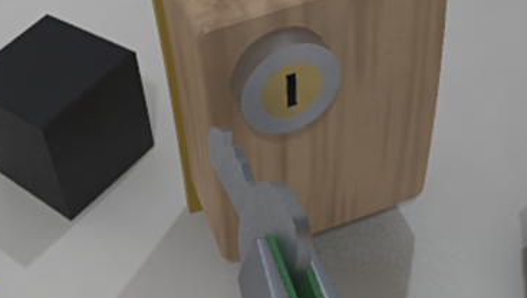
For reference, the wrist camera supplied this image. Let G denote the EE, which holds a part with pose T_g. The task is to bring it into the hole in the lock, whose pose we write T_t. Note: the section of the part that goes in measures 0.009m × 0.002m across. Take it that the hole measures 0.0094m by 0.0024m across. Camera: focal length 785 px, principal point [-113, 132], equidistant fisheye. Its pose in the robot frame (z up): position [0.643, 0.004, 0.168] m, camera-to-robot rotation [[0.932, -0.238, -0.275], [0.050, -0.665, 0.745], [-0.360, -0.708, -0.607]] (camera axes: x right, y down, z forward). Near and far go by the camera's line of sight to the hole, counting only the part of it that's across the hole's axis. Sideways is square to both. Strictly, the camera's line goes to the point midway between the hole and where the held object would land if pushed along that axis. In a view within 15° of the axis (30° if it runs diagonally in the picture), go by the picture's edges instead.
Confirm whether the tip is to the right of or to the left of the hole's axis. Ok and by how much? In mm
18.8 mm left

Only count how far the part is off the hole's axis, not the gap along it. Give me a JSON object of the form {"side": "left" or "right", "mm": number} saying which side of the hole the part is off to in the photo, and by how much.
{"side": "left", "mm": 18.8}

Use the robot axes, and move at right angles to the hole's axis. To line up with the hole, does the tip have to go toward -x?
No

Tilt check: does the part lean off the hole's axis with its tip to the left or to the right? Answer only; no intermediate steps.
Left

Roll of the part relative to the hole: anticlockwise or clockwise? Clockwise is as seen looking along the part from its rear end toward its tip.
Clockwise

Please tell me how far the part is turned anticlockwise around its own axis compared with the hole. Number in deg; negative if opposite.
-21.0

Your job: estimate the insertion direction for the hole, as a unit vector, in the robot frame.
[-0.07, 1.00, 0.00]

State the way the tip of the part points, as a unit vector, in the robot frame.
[-0.11, 0.99, 0.00]

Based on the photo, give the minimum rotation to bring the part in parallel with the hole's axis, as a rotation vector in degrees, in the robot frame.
[0, 0, -2]

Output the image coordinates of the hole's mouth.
[291, 90]

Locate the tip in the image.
[213, 131]

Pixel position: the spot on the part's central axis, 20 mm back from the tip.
[251, 200]

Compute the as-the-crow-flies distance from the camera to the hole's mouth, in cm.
17.6 cm

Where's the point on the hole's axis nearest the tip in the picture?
[307, 116]

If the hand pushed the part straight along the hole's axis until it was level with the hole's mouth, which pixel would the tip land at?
[200, 104]
